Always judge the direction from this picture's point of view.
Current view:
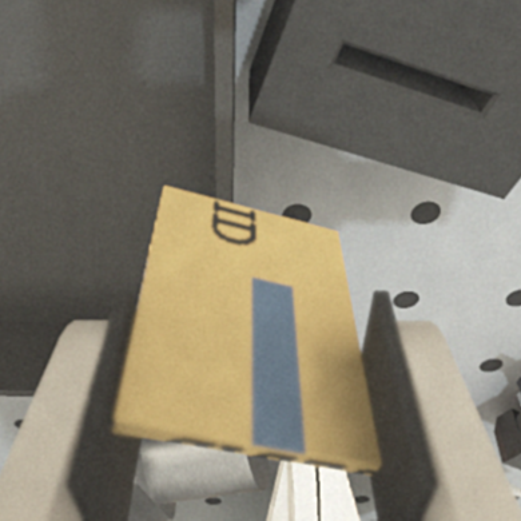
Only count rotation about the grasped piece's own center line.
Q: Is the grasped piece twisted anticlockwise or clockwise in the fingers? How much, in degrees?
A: 19° clockwise
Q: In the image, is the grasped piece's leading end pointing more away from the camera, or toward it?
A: away
